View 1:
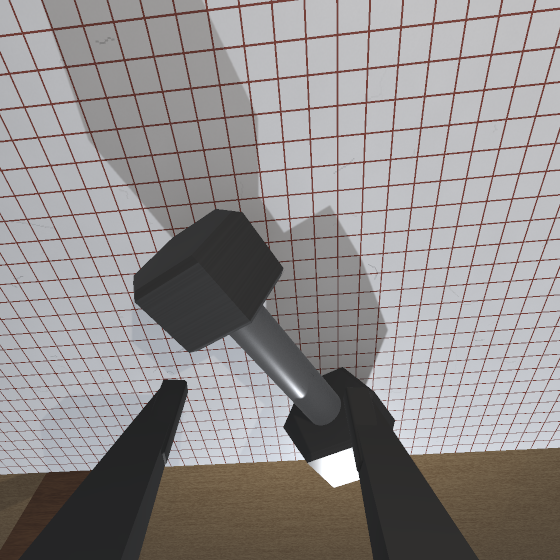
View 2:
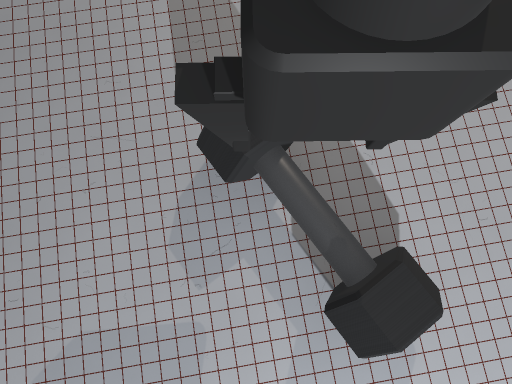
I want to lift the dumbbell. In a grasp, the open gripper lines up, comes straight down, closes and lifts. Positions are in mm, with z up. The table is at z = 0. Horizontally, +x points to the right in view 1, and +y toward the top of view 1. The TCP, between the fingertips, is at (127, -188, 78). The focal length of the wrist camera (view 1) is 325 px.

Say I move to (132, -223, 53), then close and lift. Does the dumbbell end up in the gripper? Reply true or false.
false
